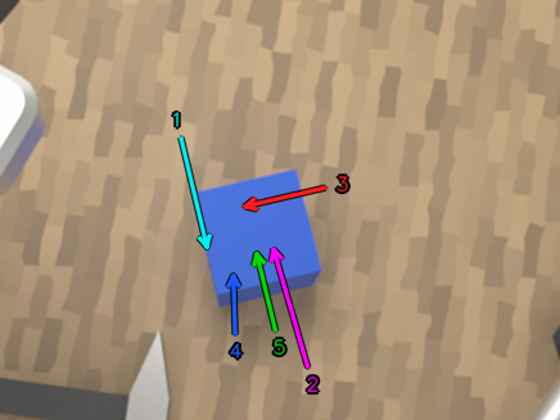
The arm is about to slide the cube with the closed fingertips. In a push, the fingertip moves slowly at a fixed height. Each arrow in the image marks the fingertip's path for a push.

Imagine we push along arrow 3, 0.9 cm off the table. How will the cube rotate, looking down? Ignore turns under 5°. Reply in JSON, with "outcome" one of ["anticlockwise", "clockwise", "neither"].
{"outcome": "anticlockwise"}
